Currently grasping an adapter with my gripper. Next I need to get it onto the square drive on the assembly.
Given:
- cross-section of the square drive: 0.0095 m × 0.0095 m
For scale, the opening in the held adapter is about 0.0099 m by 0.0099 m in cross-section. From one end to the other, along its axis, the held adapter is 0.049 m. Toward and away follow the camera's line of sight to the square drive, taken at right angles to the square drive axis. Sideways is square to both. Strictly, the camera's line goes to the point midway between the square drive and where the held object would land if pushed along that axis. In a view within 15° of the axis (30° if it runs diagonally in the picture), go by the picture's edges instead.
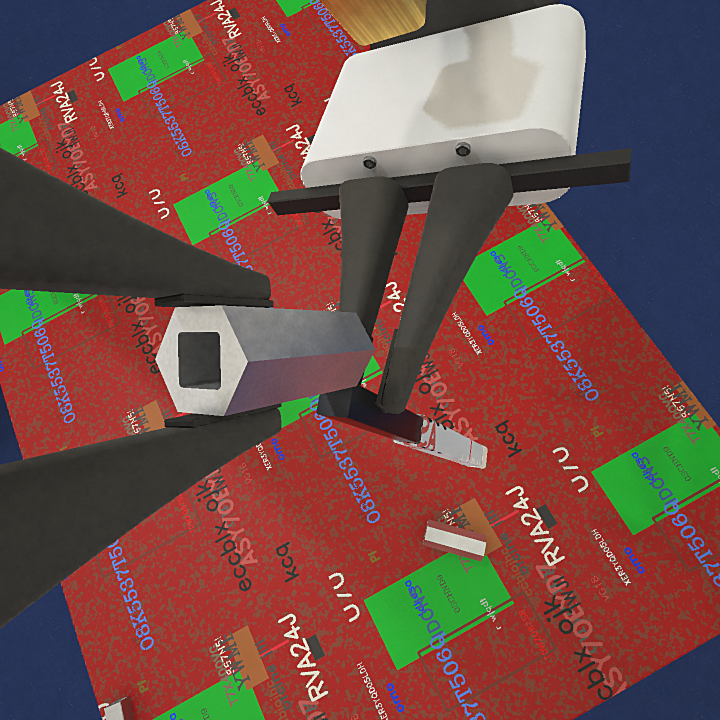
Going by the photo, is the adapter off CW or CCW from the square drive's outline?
It's off 2° CCW.
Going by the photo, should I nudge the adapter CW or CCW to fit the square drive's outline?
Nudge it 2° CW.
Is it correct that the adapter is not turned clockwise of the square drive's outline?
Yes
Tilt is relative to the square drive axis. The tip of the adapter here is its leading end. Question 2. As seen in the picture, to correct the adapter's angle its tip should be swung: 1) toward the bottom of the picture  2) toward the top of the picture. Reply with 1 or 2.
1
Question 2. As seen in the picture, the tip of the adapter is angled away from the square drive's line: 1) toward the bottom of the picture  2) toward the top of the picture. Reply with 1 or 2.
2
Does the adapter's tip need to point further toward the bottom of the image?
Yes
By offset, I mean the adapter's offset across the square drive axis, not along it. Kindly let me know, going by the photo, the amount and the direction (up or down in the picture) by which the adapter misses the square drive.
Up, 11.8 mm
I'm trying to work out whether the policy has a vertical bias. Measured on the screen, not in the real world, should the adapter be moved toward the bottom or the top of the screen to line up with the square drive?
Bottom
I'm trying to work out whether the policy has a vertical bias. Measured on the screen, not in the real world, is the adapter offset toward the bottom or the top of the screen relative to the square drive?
Top
